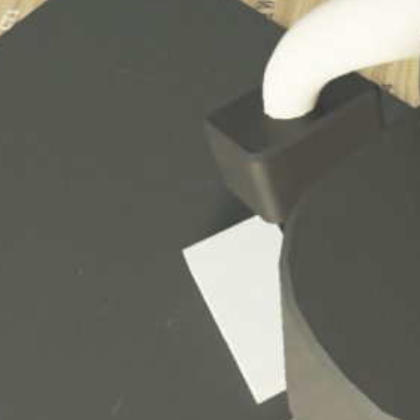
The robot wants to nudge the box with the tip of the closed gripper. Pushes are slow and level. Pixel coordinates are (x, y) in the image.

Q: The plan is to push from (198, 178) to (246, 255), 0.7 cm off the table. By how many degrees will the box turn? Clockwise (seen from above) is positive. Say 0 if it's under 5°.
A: 0
